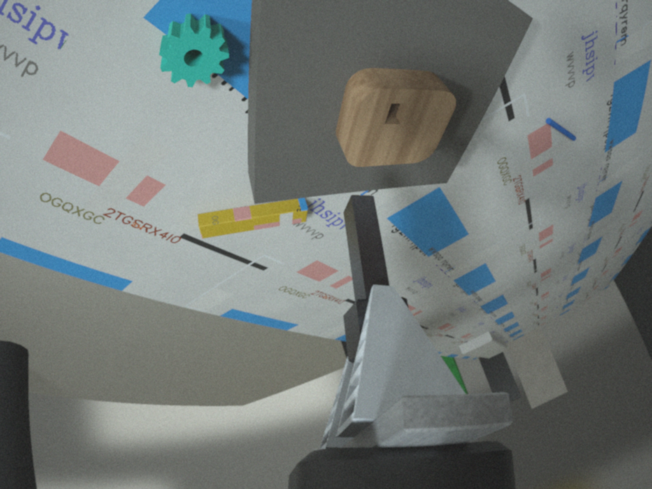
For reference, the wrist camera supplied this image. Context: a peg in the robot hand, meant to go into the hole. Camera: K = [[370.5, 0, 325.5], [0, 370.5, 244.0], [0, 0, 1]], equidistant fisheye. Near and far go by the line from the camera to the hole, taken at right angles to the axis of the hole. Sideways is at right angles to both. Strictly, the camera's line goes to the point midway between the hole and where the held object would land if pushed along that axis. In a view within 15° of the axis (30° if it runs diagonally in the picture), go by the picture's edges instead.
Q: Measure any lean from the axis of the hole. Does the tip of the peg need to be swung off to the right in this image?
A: No.

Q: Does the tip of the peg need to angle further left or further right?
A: Further left

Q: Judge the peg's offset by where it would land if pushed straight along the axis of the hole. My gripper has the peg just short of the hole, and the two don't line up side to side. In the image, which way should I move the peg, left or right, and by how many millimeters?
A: Right, 30.8 mm

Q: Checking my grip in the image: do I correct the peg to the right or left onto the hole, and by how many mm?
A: Right, 30.8 mm
